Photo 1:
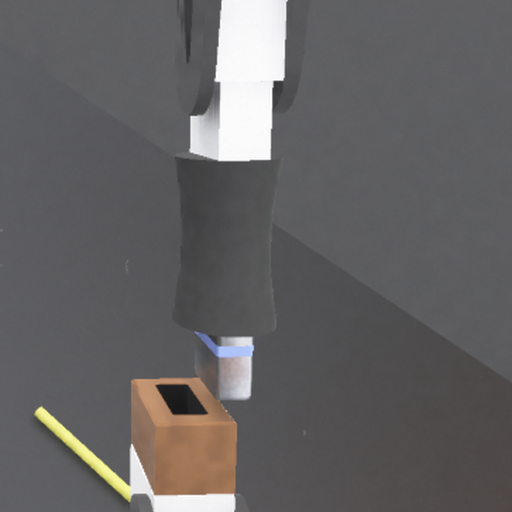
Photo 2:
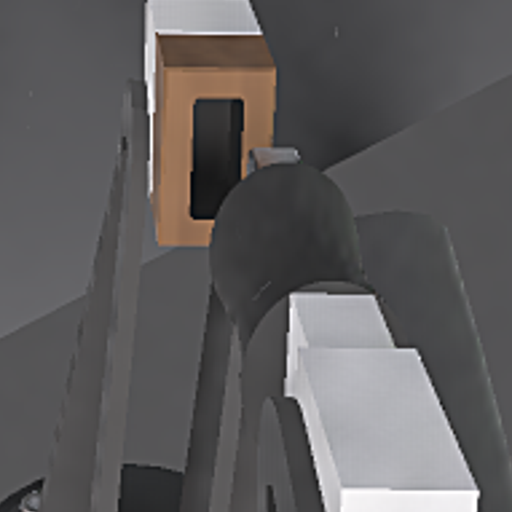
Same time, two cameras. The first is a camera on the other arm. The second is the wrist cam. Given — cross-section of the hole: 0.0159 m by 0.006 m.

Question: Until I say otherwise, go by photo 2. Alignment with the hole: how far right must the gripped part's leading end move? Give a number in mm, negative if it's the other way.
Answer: -4.2
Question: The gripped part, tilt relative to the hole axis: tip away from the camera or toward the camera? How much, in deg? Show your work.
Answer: If it were straight, the gripped part would be seen about 27° from end-on
It's seen about 27° from end-on
Its tail end leans 27 - 27 = 0°
Answer: 0°
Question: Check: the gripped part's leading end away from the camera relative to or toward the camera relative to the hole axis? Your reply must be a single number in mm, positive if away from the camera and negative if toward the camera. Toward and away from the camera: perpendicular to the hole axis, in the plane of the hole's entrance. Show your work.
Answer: Photo 2: tip at (268, 206), hole at (216, 159)
Photo 1: tip at (221, 385), hole at (180, 398)
Let g be the gap along the axis, d the offset away from photo 2's camera, and s the offset to the right in photo 2
s ≈ 4.2 mm
In photo 2 it looks 6.8 mm out along the axis: 0.42 g + 0.91 d - 0.02 s = 6.8
In photo 1 it looks 2.6 mm out along the axis: 0.94 g - 0.28 d + 0.17 s = 2.6
Solving: g = 3.7 mm, d = 5.8 mm
Answer: 5.8
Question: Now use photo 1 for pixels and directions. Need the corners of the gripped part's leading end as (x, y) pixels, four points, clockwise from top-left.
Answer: (194, 371), (225, 371), (250, 399), (216, 400)
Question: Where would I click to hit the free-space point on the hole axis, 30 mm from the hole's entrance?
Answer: (183, 227)
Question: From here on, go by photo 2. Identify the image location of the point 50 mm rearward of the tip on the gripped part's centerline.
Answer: (349, 451)
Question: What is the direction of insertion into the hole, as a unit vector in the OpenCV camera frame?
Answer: [0.02, -0.26, 0.96]
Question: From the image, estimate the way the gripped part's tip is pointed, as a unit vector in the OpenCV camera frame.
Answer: [0.02, -0.26, 0.96]
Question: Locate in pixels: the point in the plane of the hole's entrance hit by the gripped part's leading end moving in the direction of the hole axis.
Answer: (264, 192)
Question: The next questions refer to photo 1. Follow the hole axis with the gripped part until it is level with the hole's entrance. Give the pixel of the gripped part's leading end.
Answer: (220, 406)
